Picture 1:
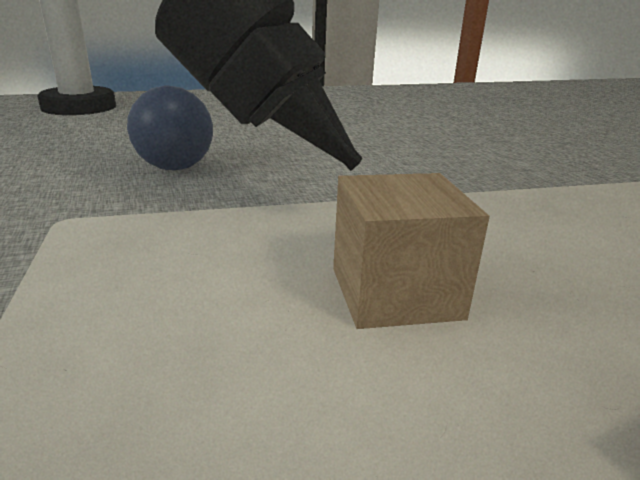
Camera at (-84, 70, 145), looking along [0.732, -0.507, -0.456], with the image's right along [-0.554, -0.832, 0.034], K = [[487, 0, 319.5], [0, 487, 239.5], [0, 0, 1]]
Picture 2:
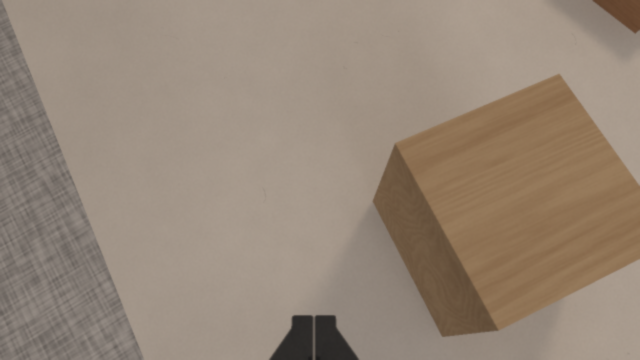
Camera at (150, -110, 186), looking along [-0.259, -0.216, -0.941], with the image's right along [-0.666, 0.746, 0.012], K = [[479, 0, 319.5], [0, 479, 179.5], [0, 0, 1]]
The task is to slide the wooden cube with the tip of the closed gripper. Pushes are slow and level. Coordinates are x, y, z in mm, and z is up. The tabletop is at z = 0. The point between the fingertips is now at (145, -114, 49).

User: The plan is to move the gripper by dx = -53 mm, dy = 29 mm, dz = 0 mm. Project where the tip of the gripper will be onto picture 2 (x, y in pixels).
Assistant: (512, 253)

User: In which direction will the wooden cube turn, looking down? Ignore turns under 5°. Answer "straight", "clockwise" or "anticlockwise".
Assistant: anticlockwise
